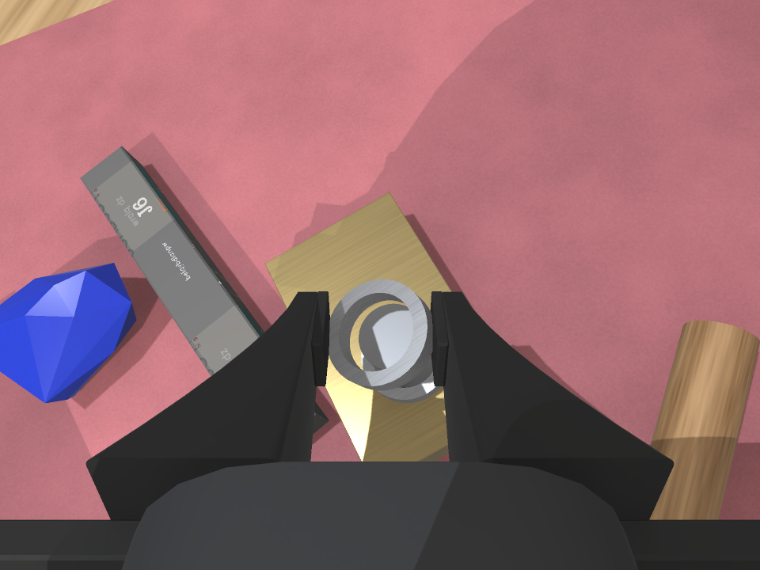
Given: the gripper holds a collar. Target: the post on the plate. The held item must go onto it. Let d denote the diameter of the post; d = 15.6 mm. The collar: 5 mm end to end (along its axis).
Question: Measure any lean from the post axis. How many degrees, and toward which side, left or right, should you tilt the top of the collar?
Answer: 12 degrees, right
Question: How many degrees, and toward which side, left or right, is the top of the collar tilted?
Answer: 12 degrees, left
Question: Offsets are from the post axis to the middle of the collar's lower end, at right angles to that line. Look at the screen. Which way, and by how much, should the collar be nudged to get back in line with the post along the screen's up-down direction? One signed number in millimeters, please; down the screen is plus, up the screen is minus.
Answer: -3 mm
